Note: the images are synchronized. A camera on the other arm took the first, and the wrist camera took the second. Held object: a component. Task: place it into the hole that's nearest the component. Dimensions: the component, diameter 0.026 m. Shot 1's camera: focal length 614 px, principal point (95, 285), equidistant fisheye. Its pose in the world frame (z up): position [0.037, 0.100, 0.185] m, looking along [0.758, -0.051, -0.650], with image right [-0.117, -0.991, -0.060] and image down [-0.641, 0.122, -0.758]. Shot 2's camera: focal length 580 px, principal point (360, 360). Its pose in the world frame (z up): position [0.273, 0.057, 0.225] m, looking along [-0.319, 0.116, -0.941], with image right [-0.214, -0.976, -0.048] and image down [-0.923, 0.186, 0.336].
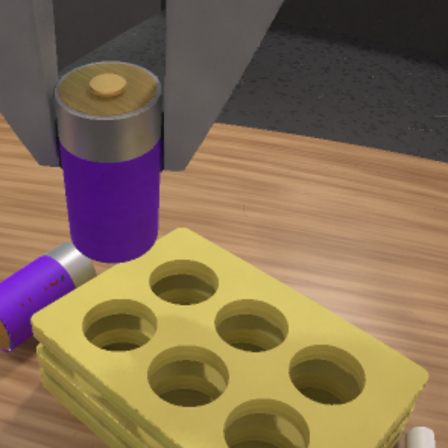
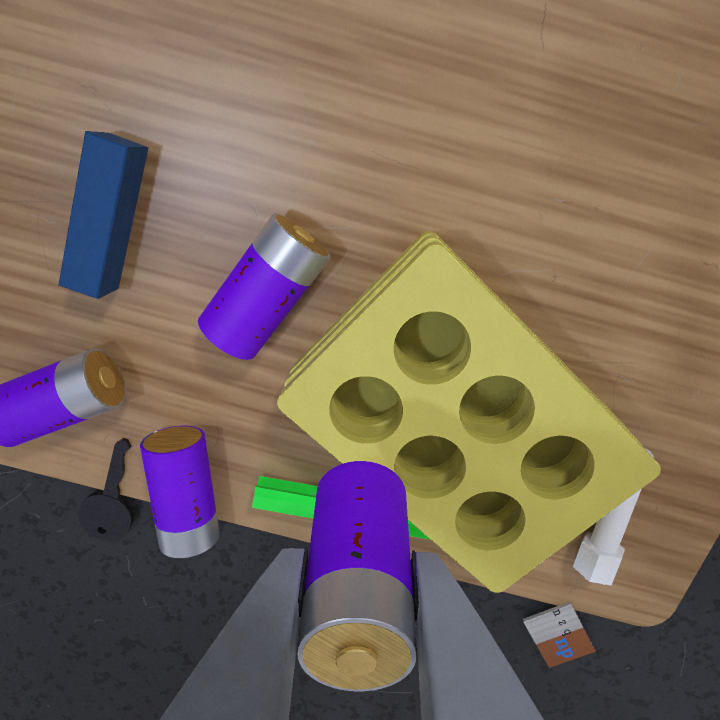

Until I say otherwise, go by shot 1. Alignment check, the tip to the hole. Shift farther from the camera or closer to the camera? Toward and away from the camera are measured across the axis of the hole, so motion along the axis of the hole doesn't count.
farther

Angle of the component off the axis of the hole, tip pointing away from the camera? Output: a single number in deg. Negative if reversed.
11

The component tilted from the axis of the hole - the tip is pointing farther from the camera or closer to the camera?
farther
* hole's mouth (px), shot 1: (119, 324)
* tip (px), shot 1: (114, 231)
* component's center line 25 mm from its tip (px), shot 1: (111, 166)
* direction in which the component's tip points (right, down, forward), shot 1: [0.05, 0.63, 0.78]
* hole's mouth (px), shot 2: (366, 410)
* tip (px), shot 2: (361, 494)
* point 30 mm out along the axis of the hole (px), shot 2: (362, 451)
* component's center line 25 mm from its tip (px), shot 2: (359, 564)
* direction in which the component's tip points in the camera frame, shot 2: [0.02, -0.50, 0.86]
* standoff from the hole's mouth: 0.044 m
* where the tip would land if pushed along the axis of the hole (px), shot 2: (366, 426)
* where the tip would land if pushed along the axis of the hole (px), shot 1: (119, 337)

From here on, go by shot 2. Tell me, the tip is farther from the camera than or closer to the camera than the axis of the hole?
farther

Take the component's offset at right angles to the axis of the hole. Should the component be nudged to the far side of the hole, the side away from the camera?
No
